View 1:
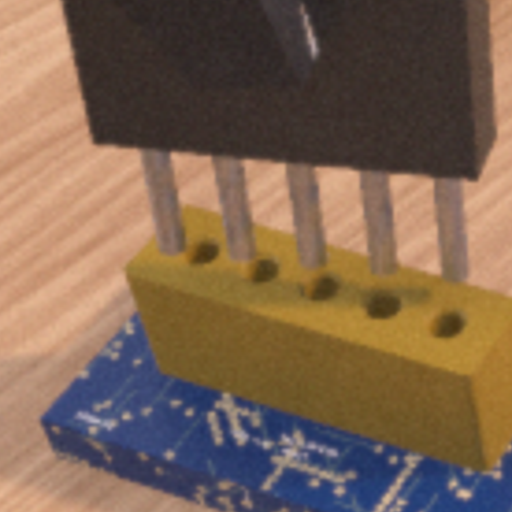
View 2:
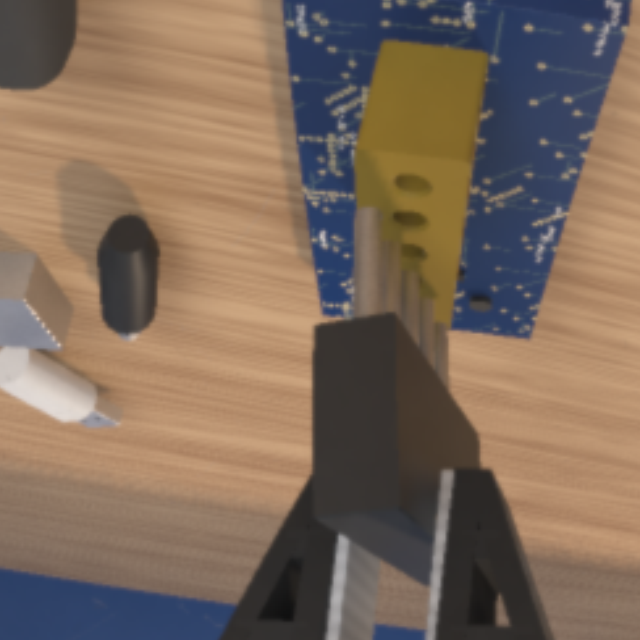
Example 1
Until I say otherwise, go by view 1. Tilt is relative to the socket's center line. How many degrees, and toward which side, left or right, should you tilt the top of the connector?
5 degrees, left
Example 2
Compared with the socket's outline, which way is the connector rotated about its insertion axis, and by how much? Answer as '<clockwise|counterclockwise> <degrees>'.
counterclockwise 16
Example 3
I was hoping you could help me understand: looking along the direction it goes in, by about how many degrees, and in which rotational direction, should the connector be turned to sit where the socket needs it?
16° clockwise
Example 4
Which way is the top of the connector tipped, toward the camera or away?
away
